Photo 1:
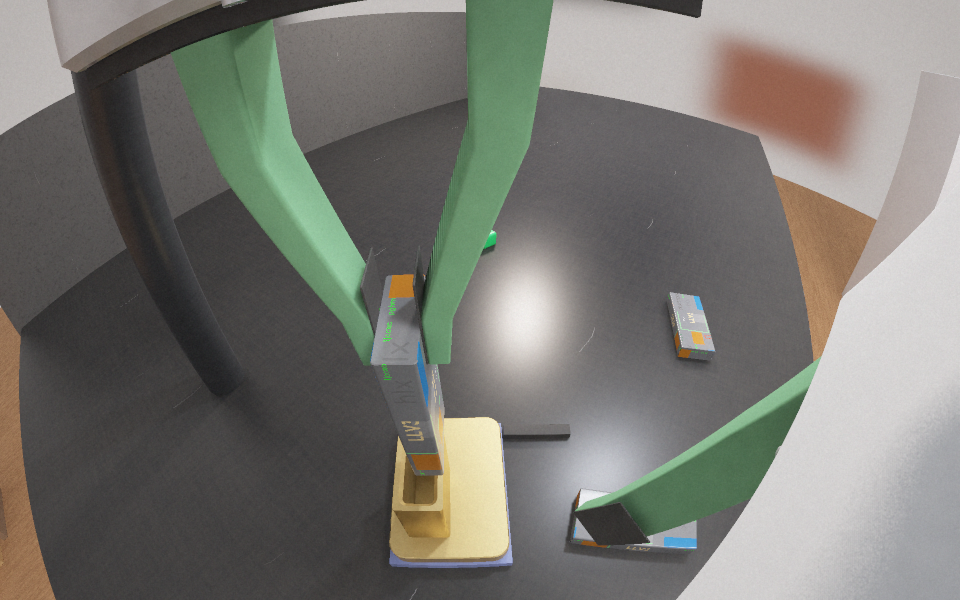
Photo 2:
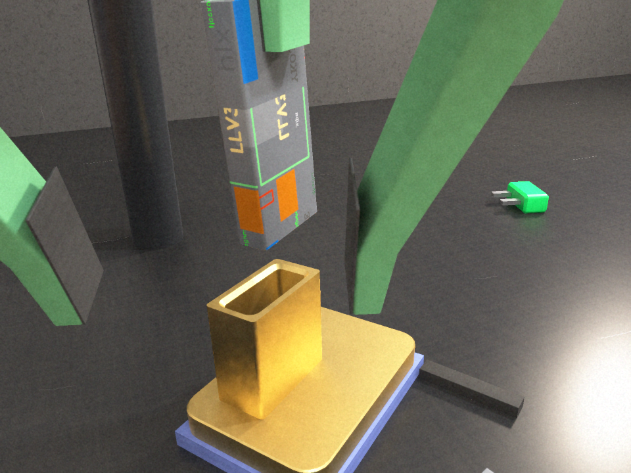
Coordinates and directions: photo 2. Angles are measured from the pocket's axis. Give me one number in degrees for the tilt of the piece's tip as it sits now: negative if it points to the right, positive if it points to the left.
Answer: -3°
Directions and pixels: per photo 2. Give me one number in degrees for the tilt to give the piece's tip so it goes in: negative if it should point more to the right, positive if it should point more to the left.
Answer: +3°
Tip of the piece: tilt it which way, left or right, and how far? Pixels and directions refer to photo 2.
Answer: 3° to the left
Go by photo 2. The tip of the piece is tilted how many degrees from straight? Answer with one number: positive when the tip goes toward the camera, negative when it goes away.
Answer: -4°
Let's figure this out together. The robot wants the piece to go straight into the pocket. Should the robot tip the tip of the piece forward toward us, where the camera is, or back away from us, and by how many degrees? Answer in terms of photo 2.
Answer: Forward toward us, 4 degrees.
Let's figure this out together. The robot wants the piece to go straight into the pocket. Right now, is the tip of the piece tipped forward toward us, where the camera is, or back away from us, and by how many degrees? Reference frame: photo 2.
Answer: Back away from us, 4 degrees.
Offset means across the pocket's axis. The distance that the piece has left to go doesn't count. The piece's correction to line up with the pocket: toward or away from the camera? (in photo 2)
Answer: Away
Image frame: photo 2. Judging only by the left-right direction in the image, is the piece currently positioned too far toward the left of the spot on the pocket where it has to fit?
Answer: No
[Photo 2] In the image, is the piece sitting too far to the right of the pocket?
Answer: Yes
